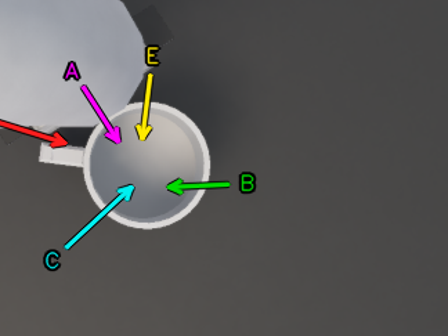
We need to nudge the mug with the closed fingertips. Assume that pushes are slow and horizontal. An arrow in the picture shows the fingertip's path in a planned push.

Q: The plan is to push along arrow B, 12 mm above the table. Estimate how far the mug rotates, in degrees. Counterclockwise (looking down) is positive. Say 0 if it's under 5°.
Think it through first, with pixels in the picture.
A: The push goes from (227, 184) to (169, 187).
In the picture, it goes mostly left.
The center of mass is at (135, 164).
The push's line passes below the center of mass.
Pushing left, below the center of mass, turns it clockwise.
Answer: -19
